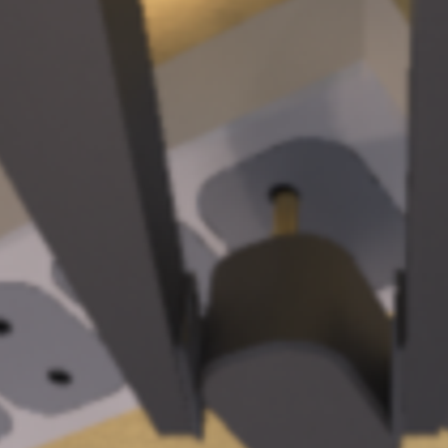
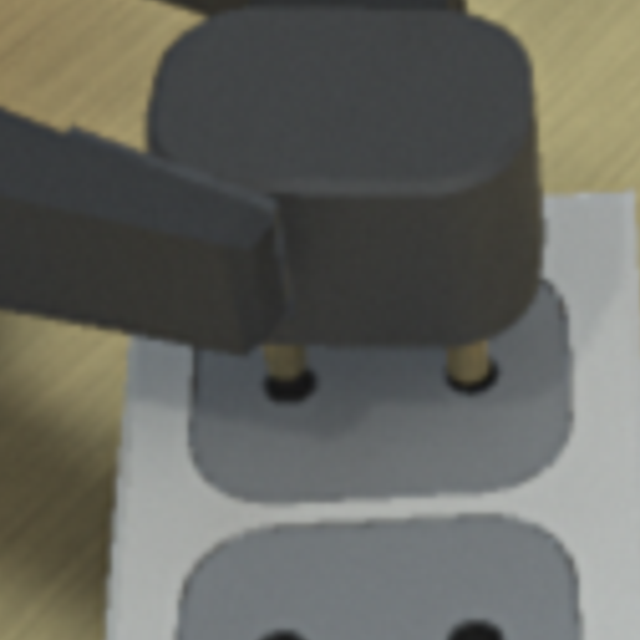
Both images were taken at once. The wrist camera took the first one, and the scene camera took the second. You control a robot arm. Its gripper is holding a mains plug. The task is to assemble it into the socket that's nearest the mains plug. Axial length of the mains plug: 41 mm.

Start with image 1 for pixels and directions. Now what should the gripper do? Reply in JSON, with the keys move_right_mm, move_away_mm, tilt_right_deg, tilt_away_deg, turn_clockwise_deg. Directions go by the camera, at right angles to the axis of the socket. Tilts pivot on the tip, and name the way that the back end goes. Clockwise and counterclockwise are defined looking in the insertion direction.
{"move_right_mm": 0.1, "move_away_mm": 0.1, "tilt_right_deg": 0, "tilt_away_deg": 0, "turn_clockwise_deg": -5}
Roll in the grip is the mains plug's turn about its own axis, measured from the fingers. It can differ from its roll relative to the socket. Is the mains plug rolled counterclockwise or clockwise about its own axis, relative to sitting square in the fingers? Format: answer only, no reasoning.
counterclockwise
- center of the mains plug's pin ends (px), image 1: (311, 236)
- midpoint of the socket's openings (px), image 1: (312, 229)
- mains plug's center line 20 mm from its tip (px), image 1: (307, 321)
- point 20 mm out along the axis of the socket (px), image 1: (308, 313)
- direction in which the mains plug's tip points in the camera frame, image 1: [0.00, -0.82, 0.57]
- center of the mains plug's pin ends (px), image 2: (378, 367)
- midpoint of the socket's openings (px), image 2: (381, 378)
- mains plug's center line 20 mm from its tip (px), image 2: (359, 239)
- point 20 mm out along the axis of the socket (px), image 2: (363, 251)
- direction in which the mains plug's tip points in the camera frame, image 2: [0.02, 0.66, 0.75]
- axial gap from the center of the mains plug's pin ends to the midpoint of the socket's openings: 1.8 mm
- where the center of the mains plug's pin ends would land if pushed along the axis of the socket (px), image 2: (379, 378)
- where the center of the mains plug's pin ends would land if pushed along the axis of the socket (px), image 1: (312, 229)
